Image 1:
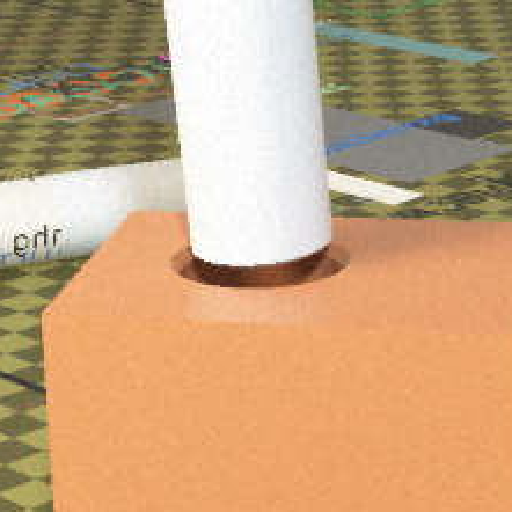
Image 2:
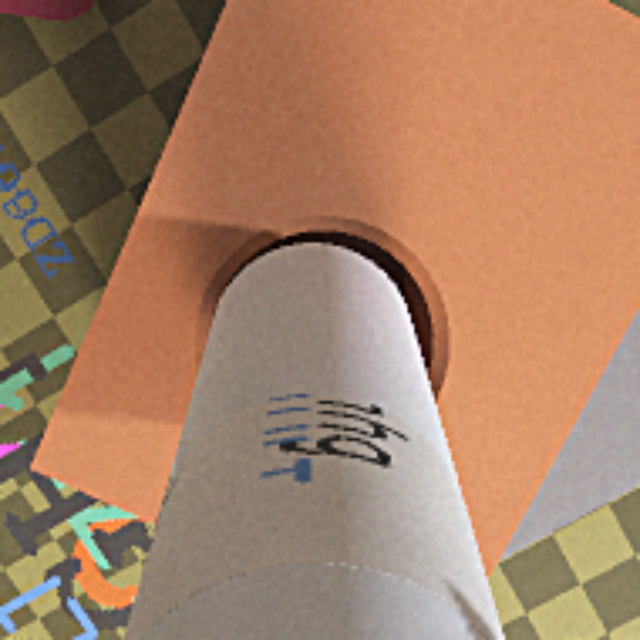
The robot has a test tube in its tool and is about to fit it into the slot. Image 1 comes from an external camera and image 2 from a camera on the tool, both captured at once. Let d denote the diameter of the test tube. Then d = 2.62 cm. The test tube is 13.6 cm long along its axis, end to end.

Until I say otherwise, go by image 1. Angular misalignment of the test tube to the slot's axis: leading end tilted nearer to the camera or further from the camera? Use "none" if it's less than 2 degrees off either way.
none

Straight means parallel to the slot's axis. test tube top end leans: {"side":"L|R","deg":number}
{"side":"L","deg":4}

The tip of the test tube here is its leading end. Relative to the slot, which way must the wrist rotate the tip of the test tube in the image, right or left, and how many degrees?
Left, 4 degrees

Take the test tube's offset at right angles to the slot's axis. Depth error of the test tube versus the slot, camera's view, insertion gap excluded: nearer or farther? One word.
farther

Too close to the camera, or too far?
Too far.
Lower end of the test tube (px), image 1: [262, 246]
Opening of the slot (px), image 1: [259, 259]
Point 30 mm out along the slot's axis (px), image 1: [256, 100]
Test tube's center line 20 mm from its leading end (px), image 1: [252, 142]
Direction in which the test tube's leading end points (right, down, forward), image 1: [0.11, 0.90, 0.43]
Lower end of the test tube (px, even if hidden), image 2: [311, 343]
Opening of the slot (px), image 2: [322, 347]
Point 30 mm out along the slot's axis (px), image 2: [325, 395]
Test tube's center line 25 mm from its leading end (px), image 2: [312, 398]
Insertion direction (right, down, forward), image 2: [0.00, -0.33, 0.94]
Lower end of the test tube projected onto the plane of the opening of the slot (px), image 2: [311, 340]
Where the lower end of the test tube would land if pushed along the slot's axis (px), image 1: [262, 257]

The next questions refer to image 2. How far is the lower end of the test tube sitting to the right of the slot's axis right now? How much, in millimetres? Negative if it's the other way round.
-1.4
